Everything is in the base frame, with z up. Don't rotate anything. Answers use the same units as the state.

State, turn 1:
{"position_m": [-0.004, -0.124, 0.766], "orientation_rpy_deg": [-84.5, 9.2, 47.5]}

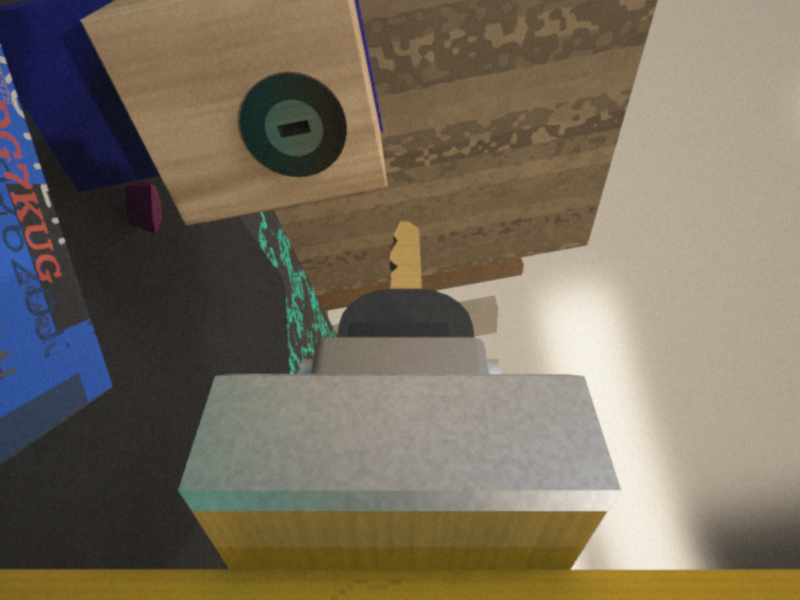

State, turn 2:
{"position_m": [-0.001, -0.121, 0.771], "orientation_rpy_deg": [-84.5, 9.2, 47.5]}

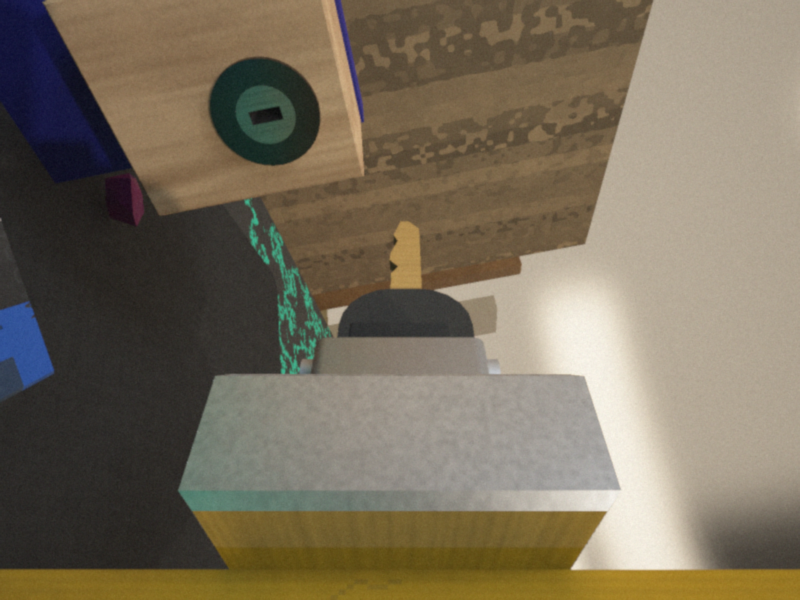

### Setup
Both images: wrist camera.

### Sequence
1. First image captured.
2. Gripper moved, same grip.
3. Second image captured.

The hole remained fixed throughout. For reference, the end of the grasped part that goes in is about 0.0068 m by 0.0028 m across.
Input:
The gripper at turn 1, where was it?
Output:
[-0.004, -0.124, 0.766]
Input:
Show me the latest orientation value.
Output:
[-84.5, 9.2, 47.5]
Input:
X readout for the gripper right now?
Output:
-0.001 m
